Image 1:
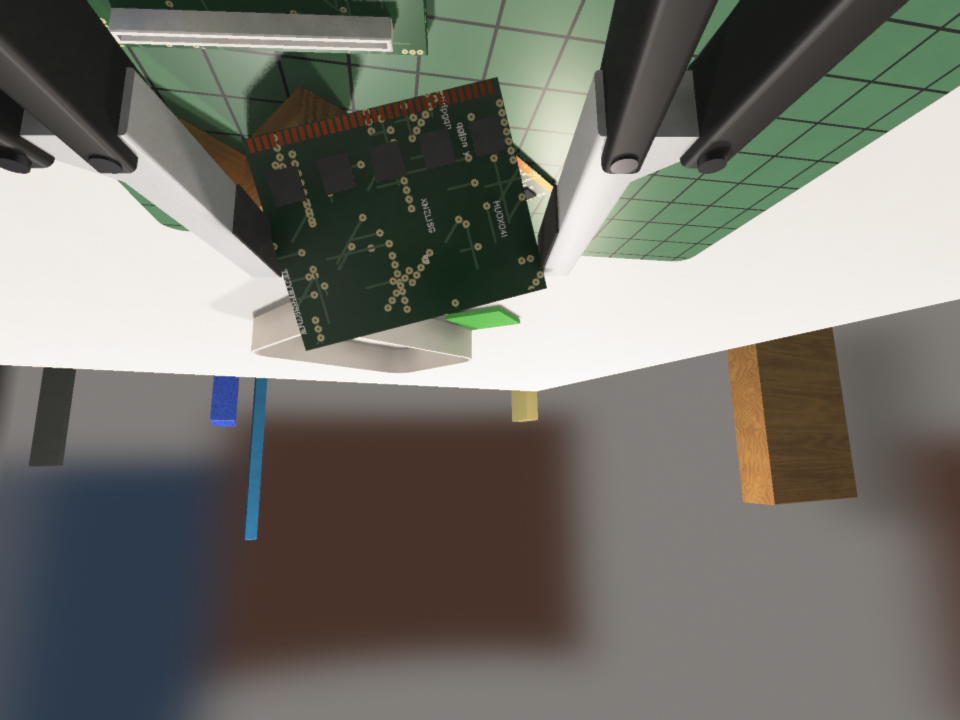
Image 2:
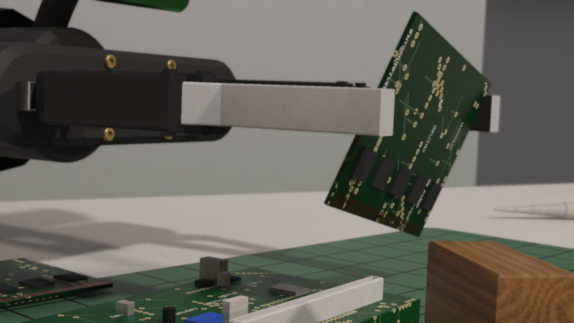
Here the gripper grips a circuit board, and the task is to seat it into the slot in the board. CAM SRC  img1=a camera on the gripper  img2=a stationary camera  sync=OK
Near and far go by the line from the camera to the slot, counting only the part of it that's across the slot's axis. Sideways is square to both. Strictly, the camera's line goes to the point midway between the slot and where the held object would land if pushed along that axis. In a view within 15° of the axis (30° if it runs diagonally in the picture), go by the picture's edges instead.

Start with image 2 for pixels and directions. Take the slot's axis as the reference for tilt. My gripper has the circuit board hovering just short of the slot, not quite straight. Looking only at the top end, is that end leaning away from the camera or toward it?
Away from the camera.
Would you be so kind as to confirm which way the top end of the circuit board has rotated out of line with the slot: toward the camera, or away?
Away
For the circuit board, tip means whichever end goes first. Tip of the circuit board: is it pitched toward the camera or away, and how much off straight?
Toward, 4°
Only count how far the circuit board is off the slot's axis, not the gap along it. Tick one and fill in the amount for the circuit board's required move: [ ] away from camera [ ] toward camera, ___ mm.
Toward camera, 26.2 mm
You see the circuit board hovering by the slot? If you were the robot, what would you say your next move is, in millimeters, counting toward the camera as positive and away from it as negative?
+26.2 mm
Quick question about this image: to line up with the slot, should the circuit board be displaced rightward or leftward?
It should be displaced leftward.
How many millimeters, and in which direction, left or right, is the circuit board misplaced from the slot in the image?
17.2 mm, right
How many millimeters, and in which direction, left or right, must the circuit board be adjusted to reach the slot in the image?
17.2 mm, left
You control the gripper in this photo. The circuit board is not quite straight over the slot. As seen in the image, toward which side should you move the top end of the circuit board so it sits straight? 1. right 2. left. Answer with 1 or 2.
2
